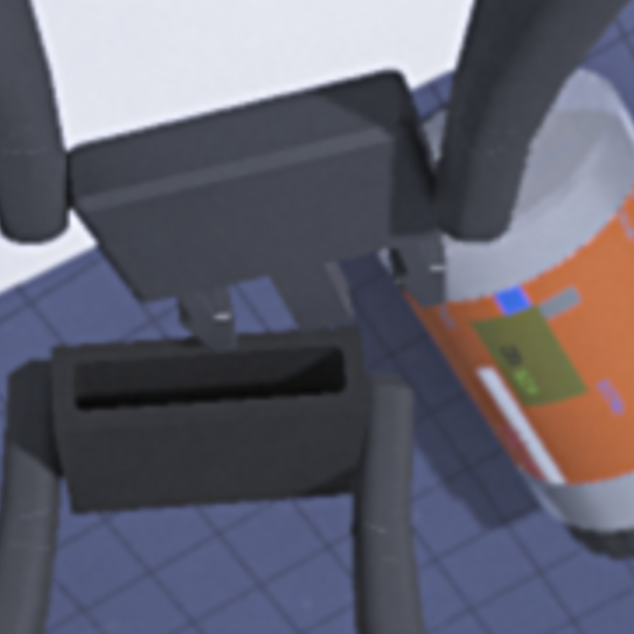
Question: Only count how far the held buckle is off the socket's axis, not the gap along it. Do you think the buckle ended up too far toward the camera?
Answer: No

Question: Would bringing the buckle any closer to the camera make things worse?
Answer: No

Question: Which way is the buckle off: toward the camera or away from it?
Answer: Away from the camera, 5.9 mm.

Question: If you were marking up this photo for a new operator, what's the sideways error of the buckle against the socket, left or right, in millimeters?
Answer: Right, 12.2 mm

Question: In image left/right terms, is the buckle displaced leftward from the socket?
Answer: No

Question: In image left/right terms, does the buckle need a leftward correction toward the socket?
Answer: Yes

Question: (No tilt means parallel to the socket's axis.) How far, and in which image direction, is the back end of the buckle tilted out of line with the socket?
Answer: 16° to the left

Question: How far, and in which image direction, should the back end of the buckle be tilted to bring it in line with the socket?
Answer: 16° to the right

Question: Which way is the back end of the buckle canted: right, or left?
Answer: It's canted left.

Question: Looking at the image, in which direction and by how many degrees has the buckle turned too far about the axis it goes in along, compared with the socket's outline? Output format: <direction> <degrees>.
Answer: counterclockwise 2

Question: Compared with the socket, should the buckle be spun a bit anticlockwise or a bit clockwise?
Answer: clockwise

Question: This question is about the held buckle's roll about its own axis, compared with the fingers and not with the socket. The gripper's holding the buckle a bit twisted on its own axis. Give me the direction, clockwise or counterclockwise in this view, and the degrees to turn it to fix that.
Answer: Clockwise, 6°

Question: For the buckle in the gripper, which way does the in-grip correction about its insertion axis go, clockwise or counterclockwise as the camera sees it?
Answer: clockwise

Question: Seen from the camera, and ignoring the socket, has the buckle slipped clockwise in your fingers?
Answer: No
